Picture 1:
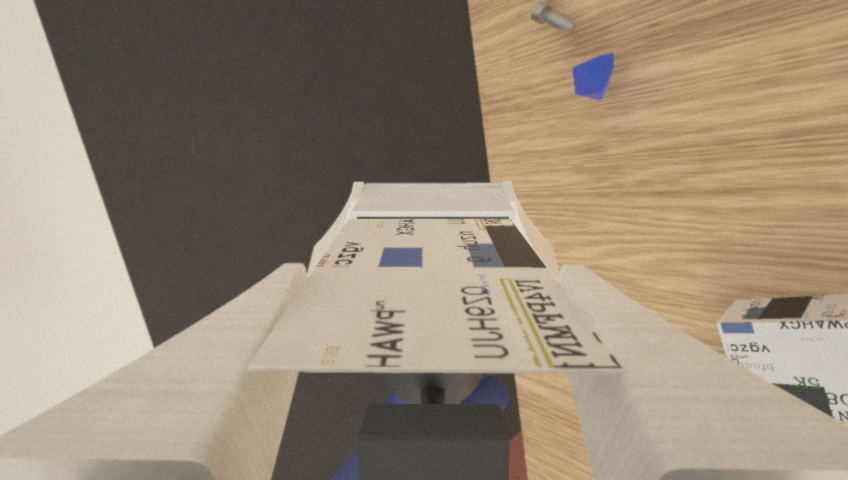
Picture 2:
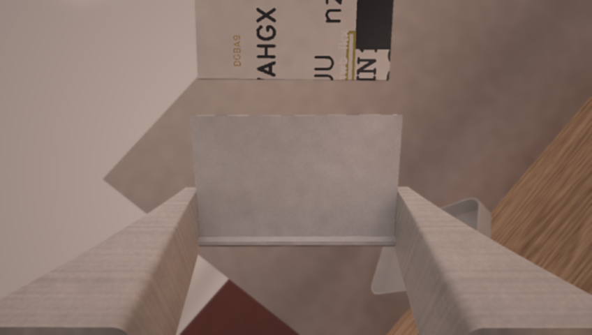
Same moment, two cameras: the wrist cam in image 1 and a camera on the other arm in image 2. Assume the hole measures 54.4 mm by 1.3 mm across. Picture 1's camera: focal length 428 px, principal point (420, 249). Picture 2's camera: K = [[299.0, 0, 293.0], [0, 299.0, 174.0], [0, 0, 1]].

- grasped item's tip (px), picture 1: (429, 220)
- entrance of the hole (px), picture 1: (432, 218)
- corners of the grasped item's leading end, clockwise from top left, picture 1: (353, 218), (506, 219), (506, 221), (353, 221)
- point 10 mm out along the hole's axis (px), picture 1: (432, 227)
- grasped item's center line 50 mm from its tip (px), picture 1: (431, 276)
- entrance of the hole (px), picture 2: (296, 115)
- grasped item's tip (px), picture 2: (292, 80)
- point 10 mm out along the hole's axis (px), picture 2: (296, 78)
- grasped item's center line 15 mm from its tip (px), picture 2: (293, 23)
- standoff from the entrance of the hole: 9.8 mm
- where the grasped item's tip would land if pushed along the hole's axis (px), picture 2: (293, 115)
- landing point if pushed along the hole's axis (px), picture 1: (429, 211)
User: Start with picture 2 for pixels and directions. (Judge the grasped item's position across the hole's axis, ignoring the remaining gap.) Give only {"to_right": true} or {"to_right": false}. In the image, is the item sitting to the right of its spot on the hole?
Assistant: {"to_right": false}
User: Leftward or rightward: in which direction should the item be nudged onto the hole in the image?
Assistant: Rightward
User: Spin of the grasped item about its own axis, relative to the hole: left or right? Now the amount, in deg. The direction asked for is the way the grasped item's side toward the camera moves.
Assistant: left, 1°
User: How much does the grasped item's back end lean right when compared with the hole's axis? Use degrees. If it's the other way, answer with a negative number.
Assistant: +1
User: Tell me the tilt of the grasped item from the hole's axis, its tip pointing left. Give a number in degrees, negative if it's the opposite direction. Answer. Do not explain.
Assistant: +1
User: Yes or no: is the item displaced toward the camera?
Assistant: No
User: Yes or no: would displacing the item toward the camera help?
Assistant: Yes
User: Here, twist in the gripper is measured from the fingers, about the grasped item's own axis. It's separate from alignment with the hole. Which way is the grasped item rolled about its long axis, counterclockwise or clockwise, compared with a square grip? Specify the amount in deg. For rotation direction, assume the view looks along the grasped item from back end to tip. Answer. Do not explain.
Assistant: 0°
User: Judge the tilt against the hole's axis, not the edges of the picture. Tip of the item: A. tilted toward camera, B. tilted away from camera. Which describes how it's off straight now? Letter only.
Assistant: A
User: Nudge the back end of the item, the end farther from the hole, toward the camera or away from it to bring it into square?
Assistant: Toward the camera
